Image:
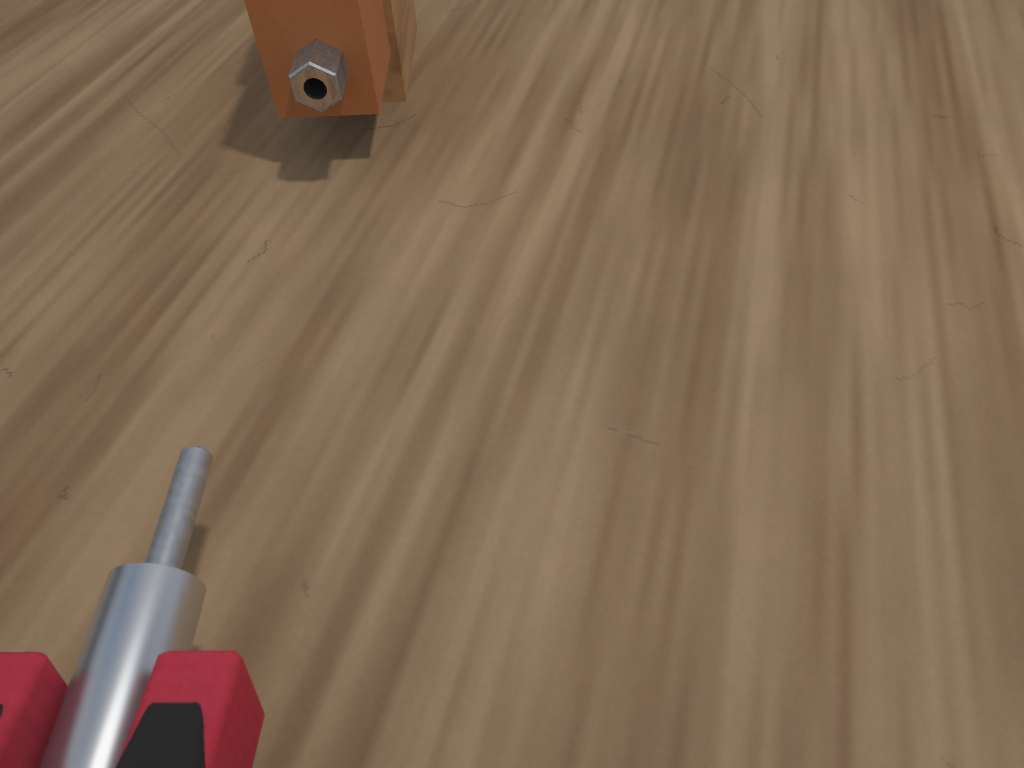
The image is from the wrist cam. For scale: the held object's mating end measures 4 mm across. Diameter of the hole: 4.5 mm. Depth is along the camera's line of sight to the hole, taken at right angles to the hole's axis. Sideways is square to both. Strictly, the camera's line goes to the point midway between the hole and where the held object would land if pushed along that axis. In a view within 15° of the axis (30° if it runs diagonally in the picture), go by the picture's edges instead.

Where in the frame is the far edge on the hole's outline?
(312, 98)
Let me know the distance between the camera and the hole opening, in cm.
16.5 cm
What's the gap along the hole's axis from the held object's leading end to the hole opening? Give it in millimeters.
84.2 mm
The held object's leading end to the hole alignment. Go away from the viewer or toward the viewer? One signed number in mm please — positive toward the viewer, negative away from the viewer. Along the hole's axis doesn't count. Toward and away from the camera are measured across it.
3.6
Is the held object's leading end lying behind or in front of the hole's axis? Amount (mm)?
behind, 3.6 mm
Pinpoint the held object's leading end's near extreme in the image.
(199, 446)
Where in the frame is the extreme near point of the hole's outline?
(318, 79)
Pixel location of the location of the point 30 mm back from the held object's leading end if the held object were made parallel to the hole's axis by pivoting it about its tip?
(124, 694)
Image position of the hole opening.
(315, 88)
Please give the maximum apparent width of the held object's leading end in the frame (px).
23 px
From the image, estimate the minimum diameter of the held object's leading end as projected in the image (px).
12 px
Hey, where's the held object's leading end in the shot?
(198, 452)
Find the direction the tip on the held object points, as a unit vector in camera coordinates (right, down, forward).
[-0.01, -0.76, 0.64]
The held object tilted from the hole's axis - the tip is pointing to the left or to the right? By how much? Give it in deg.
0°
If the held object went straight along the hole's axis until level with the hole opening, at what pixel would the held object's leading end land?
(304, 101)
